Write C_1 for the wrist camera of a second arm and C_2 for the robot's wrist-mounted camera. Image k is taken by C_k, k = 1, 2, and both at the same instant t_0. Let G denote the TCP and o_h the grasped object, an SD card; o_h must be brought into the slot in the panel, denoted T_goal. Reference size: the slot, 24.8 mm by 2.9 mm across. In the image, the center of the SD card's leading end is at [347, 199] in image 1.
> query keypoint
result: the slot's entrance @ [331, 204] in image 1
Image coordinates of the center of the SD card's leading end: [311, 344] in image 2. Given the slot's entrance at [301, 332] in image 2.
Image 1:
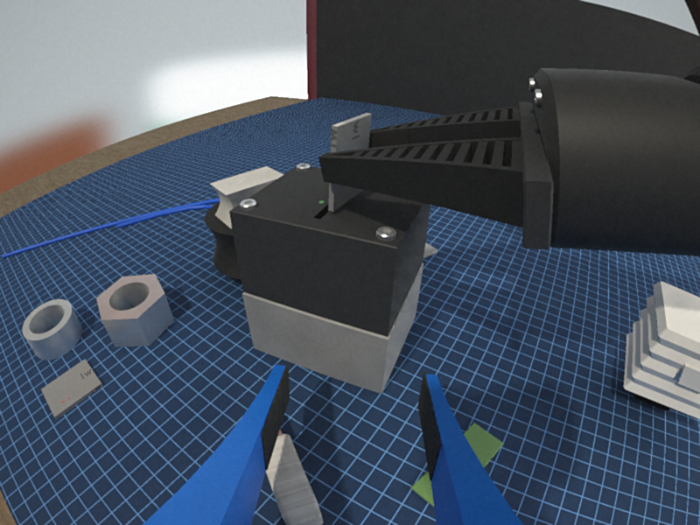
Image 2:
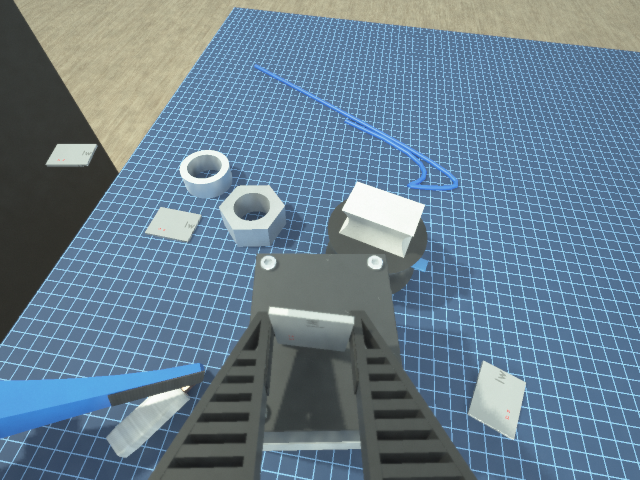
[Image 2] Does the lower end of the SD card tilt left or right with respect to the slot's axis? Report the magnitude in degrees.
right, 1°
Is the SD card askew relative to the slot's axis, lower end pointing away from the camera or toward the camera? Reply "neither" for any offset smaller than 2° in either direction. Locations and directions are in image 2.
away
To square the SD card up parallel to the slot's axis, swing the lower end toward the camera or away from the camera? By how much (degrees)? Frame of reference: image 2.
toward, 3°
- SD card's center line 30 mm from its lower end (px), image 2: [311, 317]
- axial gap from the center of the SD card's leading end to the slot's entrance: 1.8 mm
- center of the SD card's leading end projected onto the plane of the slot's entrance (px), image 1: [347, 203]
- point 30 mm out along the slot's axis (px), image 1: [330, 129]
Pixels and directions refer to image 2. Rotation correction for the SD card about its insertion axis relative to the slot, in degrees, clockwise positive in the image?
-8
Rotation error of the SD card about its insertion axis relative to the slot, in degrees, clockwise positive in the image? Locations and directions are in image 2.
+8
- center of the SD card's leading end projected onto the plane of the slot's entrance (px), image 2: [311, 346]
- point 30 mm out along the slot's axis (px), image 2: [300, 297]
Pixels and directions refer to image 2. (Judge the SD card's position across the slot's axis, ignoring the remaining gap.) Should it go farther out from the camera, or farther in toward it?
Farther out from the camera, 5.2 mm.
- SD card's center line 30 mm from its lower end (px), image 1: [352, 124]
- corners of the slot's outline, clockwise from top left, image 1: [313, 217], [341, 192], [347, 193], [320, 219]
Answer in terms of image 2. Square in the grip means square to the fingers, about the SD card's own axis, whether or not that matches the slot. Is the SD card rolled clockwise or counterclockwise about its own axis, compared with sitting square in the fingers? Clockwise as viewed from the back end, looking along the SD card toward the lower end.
clockwise
